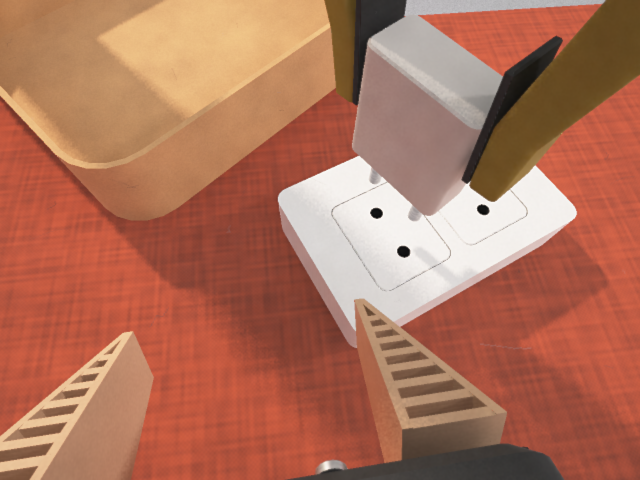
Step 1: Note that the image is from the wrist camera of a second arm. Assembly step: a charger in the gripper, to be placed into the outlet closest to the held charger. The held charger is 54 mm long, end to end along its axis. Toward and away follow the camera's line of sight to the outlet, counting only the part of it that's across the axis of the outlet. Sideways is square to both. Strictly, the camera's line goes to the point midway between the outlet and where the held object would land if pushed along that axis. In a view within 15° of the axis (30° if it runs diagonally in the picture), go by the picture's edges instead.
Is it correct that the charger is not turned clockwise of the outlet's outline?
Yes
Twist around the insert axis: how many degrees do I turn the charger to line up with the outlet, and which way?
12°, clockwise
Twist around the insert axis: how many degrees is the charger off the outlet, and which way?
12°, counterclockwise
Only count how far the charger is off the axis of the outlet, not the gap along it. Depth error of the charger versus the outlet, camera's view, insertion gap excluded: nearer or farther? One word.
farther
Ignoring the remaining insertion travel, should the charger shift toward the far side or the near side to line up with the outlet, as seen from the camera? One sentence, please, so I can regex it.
It should shift toward the near side.
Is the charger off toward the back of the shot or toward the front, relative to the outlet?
Toward the back
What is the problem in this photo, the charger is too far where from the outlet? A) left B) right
A
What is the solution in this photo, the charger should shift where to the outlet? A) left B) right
B
